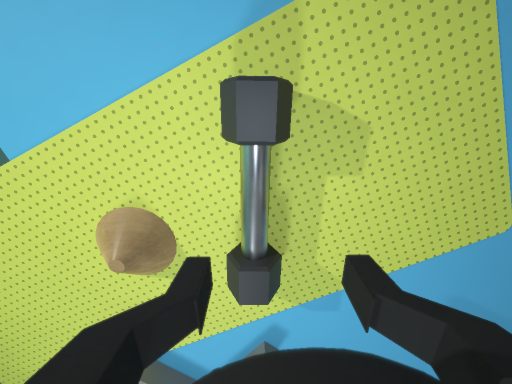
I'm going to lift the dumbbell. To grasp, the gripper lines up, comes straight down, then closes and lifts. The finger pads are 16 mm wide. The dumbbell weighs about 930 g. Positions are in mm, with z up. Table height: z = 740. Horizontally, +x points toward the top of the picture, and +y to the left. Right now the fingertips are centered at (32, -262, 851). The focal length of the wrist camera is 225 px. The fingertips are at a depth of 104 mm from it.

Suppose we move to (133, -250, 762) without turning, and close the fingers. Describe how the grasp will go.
The fingers miss it, and close on air.

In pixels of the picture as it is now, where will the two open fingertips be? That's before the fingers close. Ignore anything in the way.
(207, 60) and (297, 59)

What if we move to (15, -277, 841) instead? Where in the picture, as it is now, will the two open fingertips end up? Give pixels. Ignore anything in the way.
(245, 284) and (359, 282)

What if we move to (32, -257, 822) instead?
(212, 237) and (316, 236)
